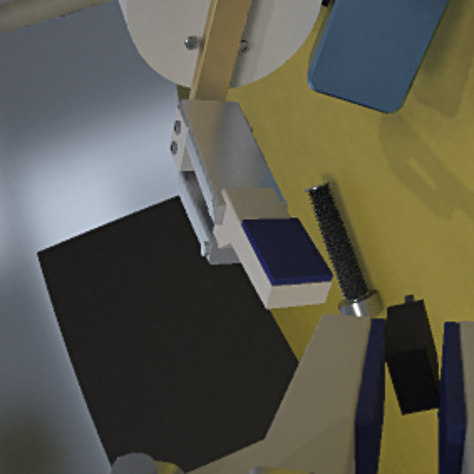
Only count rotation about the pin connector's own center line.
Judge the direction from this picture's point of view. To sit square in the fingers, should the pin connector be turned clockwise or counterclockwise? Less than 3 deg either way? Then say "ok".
clockwise
